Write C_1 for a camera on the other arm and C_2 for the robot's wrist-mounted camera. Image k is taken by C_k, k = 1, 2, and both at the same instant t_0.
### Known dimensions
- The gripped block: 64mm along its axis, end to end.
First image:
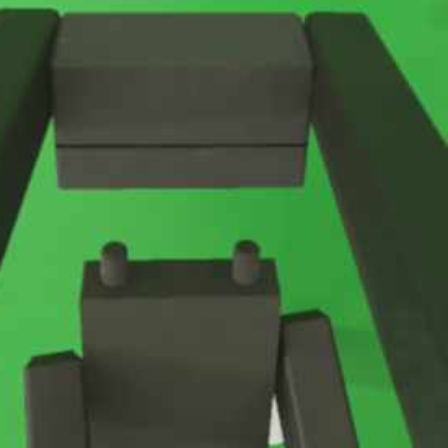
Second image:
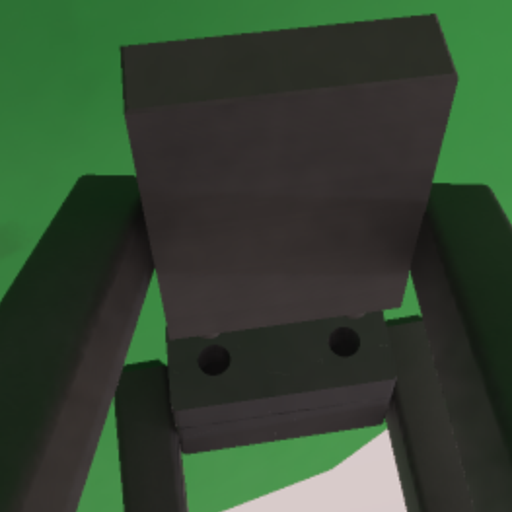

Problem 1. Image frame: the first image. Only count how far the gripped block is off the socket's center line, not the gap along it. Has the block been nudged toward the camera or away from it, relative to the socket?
Toward it
